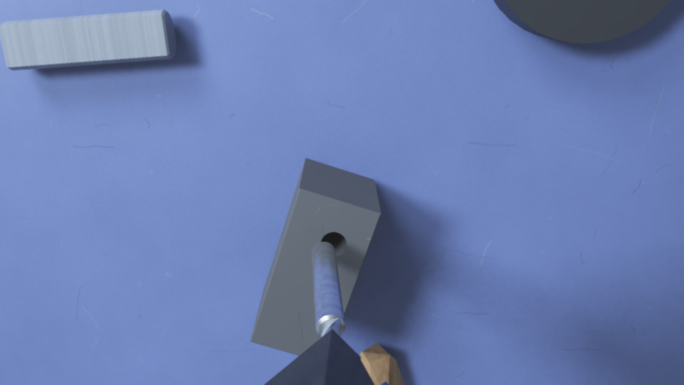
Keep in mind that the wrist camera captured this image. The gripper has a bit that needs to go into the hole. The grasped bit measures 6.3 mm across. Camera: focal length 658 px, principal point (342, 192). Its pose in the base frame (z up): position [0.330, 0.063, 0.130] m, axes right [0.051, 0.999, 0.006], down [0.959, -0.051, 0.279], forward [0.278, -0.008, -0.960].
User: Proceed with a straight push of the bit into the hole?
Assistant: No. Swing the bit's tail end 4° to the left and 4° toward the viewer, pivoting on its leading end. Shift the bit 2.7 mm to the right. Then guide it straight in.
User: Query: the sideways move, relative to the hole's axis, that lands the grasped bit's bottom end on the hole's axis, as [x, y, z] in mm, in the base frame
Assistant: [0.1, 2.7, 0.0]
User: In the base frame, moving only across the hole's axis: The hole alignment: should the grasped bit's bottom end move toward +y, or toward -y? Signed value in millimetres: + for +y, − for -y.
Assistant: 2.7
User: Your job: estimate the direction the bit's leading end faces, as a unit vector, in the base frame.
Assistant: [-0.08, -0.06, -1.00]
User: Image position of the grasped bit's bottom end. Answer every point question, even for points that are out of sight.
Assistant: (323, 251)
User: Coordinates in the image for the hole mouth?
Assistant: (333, 244)
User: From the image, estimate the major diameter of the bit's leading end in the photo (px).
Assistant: 19
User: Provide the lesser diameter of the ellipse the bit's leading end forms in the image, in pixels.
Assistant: 17
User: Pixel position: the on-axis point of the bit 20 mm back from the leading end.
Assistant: (326, 288)
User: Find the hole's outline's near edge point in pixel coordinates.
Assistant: (334, 231)
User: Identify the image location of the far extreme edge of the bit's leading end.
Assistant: (323, 260)
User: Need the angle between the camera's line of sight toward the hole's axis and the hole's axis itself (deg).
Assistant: 21
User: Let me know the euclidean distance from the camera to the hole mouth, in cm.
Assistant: 18.1 cm
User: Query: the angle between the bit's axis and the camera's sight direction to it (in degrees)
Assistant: 26
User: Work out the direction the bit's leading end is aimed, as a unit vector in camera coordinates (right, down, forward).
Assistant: [-0.07, -0.35, 0.93]
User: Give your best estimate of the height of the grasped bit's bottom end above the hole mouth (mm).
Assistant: 5.4
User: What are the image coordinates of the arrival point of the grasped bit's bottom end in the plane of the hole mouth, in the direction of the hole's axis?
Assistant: (323, 244)
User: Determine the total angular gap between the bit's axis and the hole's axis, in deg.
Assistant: 6
